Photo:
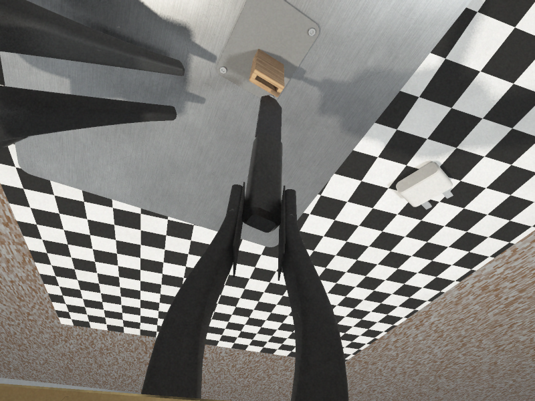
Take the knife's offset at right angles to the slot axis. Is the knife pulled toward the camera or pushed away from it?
pushed
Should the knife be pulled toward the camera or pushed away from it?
pulled
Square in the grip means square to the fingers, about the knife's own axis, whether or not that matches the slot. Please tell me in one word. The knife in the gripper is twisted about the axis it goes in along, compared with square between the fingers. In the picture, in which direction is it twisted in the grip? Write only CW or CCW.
CW
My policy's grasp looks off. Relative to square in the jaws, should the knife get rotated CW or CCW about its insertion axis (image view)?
CCW
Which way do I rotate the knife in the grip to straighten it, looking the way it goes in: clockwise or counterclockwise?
counterclockwise
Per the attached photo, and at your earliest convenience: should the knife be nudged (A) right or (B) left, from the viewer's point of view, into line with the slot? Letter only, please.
B
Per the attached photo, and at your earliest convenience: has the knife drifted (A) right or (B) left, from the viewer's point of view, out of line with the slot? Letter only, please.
A
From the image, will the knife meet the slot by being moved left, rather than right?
Yes
